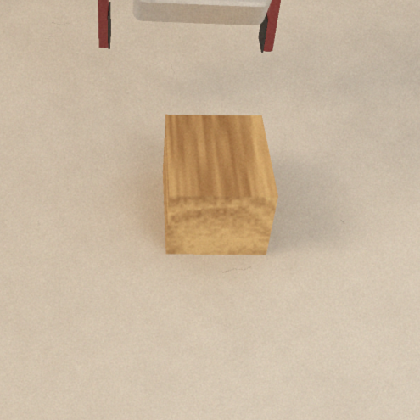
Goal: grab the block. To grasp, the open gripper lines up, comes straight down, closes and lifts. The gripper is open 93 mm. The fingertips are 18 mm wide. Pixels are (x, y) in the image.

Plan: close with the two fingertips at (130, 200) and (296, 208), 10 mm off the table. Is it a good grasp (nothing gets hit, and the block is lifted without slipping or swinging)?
Yes.
